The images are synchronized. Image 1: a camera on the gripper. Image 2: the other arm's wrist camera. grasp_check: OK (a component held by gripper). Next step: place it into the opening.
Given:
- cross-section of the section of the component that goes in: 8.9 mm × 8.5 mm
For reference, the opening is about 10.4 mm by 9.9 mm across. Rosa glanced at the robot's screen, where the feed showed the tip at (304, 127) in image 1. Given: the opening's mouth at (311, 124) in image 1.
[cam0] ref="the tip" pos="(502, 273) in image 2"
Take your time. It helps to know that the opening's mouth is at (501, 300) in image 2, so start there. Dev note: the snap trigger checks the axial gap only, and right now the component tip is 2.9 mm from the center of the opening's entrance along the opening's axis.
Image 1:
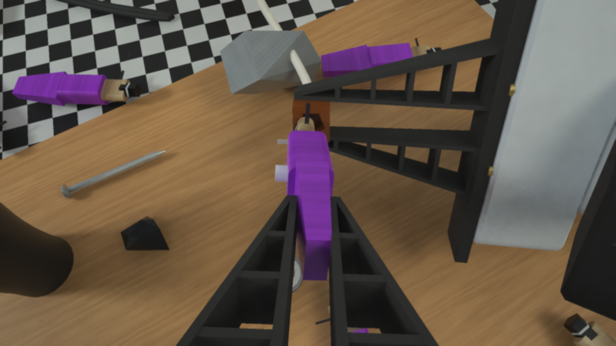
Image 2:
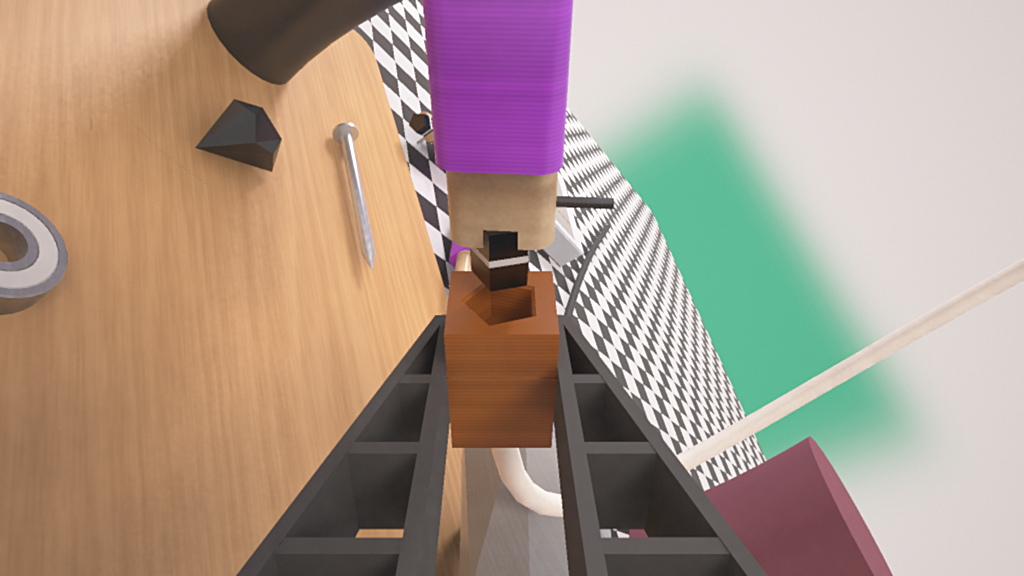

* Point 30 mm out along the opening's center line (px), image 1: (309, 159)
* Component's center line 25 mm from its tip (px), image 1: (306, 156)
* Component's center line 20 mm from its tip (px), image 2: (501, 151)
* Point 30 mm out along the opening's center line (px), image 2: (501, 100)
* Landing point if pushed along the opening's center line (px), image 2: (502, 288)
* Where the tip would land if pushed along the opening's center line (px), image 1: (304, 124)

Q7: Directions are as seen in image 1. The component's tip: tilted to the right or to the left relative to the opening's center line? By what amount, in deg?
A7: 4° left

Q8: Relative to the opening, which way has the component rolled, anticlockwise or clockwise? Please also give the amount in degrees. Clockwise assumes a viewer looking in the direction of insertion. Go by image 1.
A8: 5° clockwise

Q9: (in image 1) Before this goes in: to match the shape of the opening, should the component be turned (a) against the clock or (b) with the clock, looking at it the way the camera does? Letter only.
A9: a
